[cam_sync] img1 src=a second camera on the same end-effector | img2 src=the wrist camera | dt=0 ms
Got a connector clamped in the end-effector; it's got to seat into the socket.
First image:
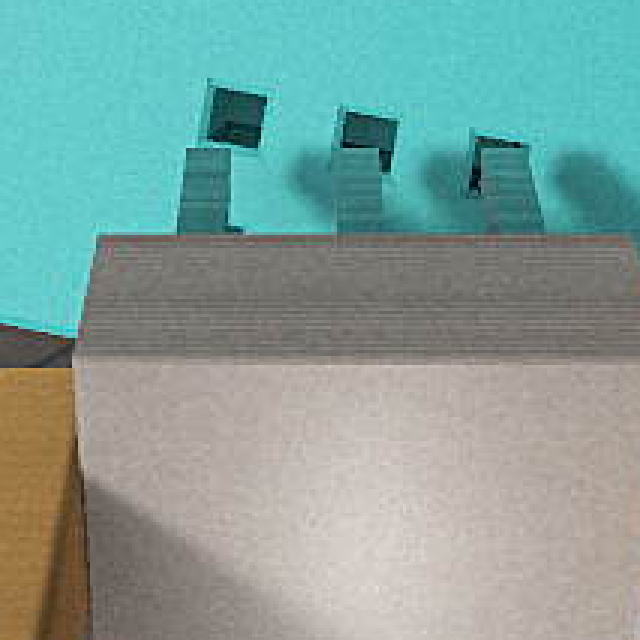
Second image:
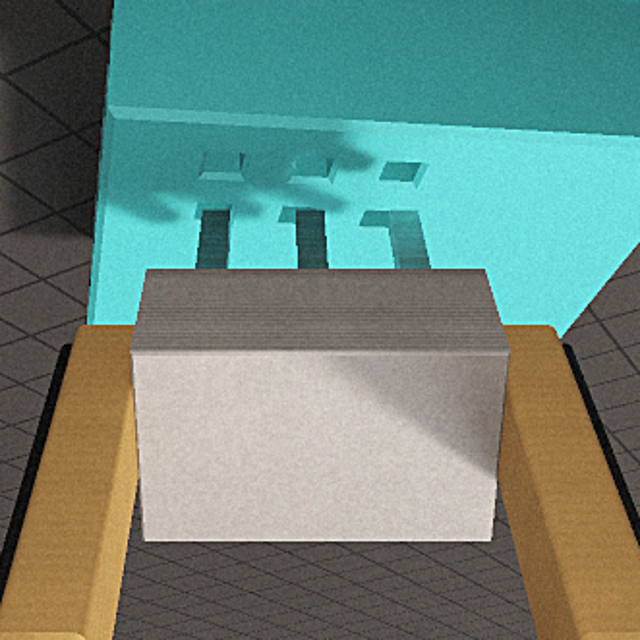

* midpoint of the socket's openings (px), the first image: x=355, y=209
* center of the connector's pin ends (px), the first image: x=355, y=228
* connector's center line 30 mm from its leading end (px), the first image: x=368, y=495
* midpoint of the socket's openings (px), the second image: x=305, y=195
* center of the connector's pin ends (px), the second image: x=309, y=260
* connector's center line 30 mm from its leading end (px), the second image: x=317, y=435
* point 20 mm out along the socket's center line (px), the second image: x=318, y=333
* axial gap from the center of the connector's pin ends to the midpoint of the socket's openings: 9.9 mm
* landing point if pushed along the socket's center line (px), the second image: x=303, y=195
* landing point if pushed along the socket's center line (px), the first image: x=358, y=210
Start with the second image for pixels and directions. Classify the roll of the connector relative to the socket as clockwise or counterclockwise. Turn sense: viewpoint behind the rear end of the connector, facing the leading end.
counterclockwise
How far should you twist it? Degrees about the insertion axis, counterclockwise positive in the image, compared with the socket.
-9.3
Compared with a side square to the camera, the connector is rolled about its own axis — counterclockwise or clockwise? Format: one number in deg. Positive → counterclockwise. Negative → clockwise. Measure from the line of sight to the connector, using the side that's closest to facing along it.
-2.9
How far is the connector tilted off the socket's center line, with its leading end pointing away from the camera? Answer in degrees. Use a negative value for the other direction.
25.2
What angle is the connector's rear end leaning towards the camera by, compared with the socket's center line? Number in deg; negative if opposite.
25.2
